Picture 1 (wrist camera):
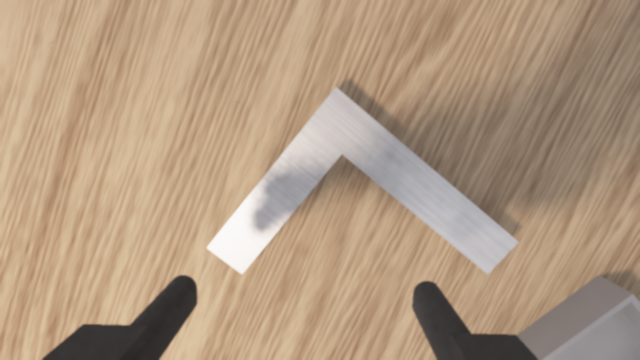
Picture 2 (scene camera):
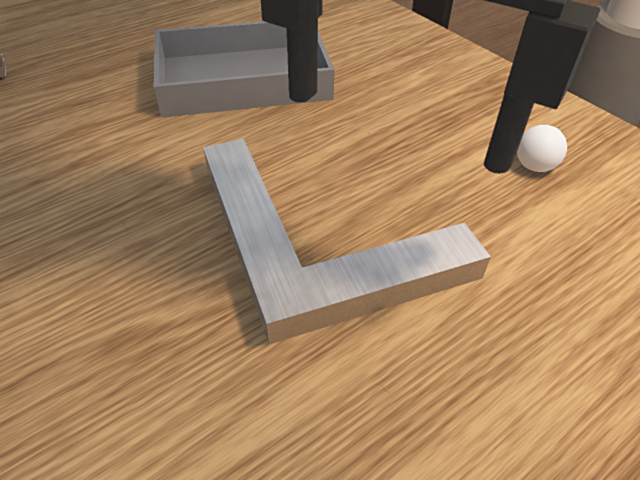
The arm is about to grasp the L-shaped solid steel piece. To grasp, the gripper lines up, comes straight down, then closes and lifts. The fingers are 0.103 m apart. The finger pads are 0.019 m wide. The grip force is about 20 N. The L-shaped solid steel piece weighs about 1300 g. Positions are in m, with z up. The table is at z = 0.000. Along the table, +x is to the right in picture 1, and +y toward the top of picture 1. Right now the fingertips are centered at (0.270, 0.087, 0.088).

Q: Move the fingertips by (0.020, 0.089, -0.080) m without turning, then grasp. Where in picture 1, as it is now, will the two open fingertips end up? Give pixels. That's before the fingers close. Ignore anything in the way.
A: (262, 109) and (415, 113)

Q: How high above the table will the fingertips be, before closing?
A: 0.007 m

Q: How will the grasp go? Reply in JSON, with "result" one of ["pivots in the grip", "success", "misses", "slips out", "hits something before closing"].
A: {"result": "slips out"}
